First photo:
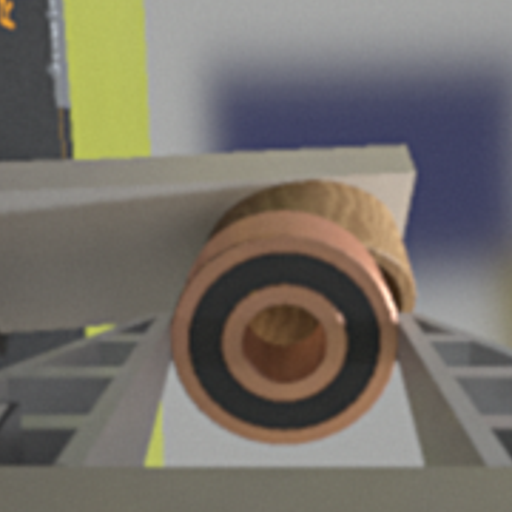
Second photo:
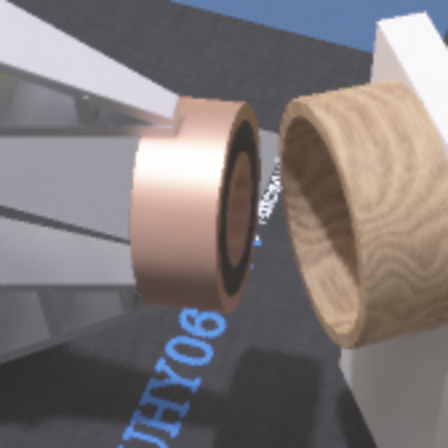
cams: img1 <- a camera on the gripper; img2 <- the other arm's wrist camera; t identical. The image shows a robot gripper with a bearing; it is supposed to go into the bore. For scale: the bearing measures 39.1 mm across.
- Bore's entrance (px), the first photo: [312, 313]
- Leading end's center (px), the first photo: [284, 309]
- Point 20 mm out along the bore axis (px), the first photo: [325, 394]
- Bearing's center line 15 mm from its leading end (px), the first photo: [284, 342]
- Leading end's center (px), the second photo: [239, 209]
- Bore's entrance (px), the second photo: [319, 226]
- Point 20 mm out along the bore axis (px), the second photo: [214, 250]
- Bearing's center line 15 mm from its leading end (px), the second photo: [162, 201]
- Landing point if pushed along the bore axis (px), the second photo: [289, 198]
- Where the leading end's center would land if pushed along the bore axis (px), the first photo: [279, 269]
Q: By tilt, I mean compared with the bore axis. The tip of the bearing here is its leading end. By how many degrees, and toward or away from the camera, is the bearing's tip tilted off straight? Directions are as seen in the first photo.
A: 30.6 degrees, away from the camera.
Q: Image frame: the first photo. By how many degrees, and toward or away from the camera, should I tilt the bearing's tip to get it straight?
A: 30.6 degrees, toward the camera.
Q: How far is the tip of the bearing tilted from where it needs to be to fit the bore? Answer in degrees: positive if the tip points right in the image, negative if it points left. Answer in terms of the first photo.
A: +1.9°
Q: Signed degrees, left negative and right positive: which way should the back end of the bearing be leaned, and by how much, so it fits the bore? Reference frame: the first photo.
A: +1.9°
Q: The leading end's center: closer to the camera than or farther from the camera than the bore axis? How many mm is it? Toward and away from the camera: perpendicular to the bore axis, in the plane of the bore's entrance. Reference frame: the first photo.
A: Closer, 16.1 mm
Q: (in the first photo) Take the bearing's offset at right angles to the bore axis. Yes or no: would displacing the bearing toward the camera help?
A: No
